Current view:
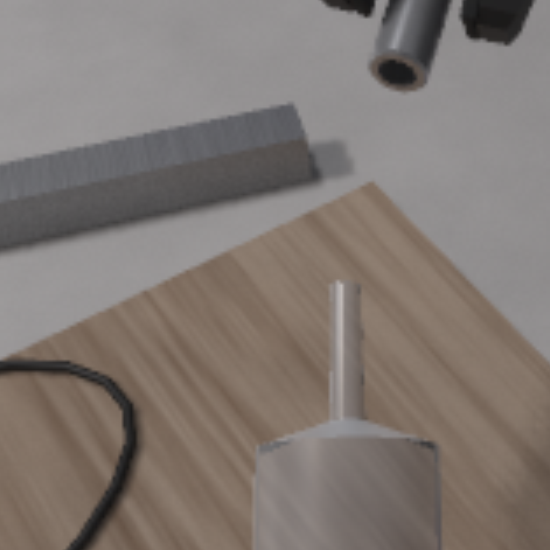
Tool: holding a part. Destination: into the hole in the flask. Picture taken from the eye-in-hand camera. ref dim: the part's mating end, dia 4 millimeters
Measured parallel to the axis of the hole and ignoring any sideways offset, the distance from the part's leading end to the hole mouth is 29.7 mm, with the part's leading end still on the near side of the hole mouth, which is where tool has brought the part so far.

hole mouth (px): [397, 73]
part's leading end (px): [345, 284]
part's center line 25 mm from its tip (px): [348, 506]
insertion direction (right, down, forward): [0.24, -0.89, 0.39]
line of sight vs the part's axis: 75°
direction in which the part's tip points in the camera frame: [-0.02, -0.98, 0.18]
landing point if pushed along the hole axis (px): [409, 79]
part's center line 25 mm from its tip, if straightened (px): [282, 488]
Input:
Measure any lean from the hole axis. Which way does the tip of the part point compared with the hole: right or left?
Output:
Left
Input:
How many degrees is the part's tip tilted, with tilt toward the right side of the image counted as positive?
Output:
-17°
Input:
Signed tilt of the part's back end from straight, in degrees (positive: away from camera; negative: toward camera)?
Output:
+11°
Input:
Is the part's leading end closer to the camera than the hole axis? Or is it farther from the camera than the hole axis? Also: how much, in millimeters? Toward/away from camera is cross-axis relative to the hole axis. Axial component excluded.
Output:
farther, 0.3 mm
